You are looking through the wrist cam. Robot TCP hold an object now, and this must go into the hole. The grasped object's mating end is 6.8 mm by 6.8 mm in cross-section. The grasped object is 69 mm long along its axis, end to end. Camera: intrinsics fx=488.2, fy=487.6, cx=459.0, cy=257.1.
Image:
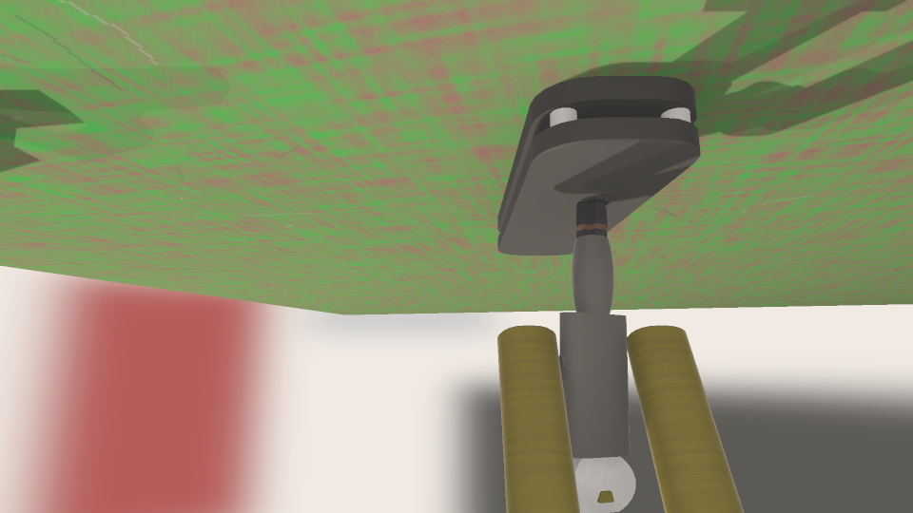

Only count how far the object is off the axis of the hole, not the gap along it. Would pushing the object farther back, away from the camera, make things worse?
No
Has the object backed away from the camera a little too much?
No
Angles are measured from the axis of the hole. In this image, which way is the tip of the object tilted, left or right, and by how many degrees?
Right, 2 degrees
